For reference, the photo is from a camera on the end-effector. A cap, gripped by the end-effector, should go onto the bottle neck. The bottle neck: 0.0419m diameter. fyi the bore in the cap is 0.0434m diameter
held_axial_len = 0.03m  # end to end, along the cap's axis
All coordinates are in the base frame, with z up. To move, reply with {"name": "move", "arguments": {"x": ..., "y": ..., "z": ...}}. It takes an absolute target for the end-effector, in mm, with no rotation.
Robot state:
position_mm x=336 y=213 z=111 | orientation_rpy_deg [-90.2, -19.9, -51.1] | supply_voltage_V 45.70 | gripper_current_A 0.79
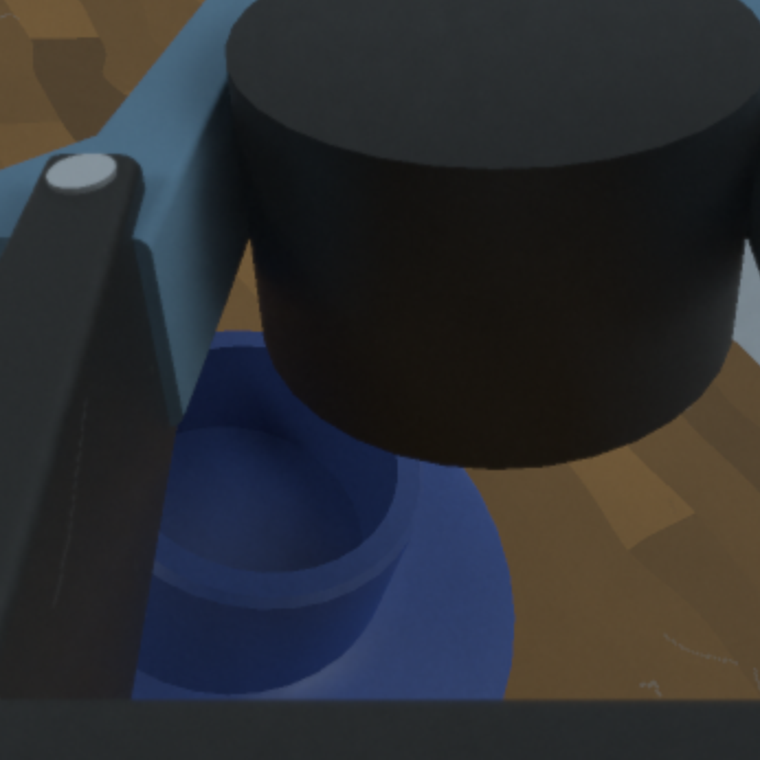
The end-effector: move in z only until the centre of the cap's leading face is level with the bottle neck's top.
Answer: {"name": "move", "arguments": {"x": 336, "y": 213, "z": 73}}
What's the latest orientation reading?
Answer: [-90.2, -19.9, -51.1]
